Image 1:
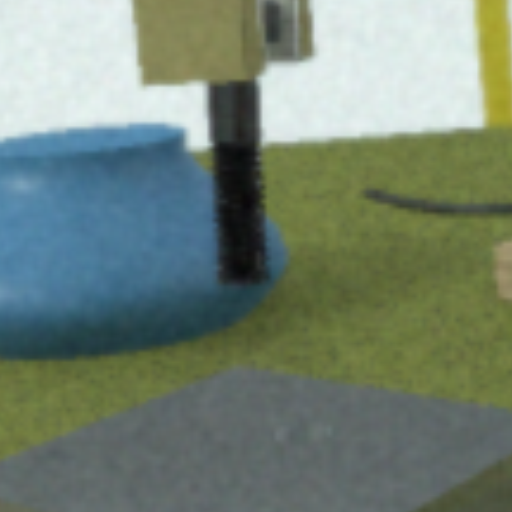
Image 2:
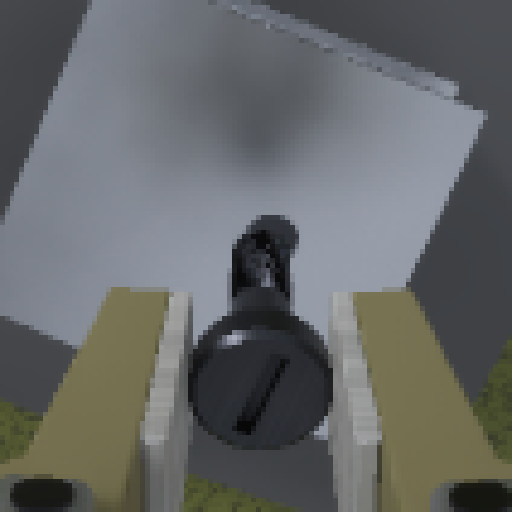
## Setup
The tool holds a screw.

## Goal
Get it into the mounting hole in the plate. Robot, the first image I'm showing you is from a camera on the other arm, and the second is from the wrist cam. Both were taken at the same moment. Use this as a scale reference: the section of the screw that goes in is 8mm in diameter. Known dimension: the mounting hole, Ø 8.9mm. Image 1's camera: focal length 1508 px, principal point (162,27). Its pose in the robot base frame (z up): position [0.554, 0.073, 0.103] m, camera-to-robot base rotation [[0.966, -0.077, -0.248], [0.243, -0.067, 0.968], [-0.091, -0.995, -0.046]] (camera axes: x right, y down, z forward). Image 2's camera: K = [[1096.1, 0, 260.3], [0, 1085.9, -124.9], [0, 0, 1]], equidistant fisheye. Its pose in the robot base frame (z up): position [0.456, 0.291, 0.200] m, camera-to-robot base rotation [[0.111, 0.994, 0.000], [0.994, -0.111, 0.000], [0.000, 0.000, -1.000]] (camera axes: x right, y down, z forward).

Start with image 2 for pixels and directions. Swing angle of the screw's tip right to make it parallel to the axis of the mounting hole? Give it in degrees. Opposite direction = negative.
0

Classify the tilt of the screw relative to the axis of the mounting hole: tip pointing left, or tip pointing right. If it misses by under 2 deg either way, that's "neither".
neither

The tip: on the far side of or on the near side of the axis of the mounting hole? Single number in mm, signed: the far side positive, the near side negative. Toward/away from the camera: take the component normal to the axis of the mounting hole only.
-6.2

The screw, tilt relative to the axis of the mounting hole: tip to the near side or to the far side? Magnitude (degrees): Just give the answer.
near side, 2 deg
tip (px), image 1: (242,280)
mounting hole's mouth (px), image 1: (300,433)
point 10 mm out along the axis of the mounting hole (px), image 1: (294,365)
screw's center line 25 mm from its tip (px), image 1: (233,109)
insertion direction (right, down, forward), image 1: [0.09, 0.99, 0.05]
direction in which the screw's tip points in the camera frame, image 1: [0.06, 1.00, 0.06]
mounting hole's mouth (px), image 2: (271,240)
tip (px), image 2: (260,252)
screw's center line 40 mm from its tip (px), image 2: (260,392)
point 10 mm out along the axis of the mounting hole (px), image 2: (272,261)
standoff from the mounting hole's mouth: 22.9 mm
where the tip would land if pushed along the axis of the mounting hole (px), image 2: (260,204)
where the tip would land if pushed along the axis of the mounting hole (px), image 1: (256,436)

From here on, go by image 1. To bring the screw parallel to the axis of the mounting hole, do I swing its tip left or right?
right

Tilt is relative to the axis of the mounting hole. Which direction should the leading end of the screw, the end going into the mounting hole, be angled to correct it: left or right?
right
